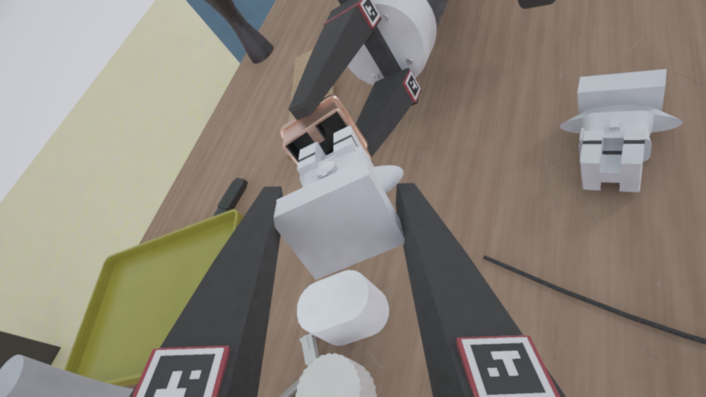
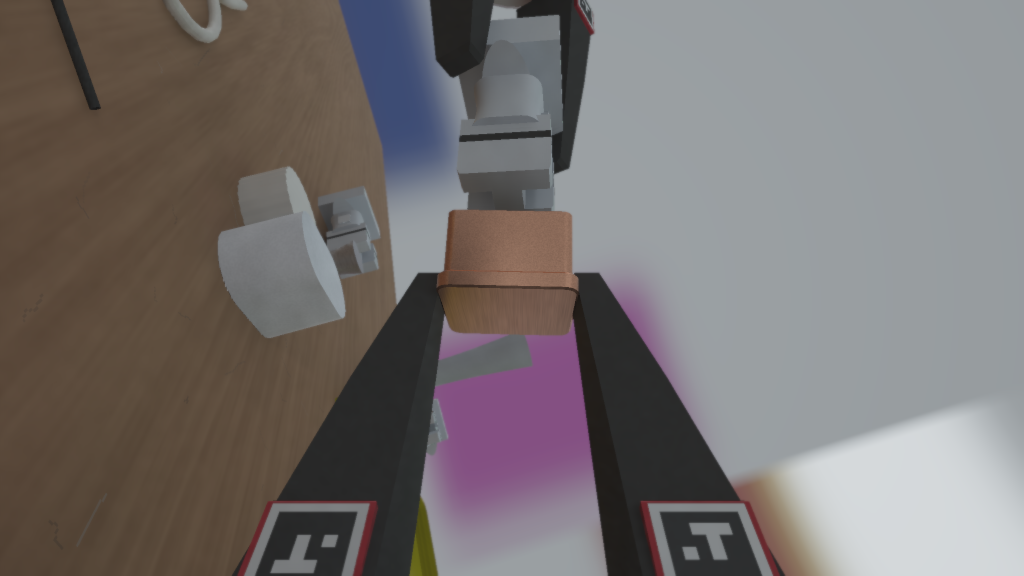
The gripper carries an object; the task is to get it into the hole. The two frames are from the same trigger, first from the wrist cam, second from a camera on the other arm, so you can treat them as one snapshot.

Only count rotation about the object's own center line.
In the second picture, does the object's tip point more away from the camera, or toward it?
toward
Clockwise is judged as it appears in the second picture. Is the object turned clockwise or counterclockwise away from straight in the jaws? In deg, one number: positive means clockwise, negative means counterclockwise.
26
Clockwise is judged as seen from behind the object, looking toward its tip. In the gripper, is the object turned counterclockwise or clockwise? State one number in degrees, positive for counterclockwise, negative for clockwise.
26
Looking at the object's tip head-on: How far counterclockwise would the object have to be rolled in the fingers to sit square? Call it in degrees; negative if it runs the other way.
26
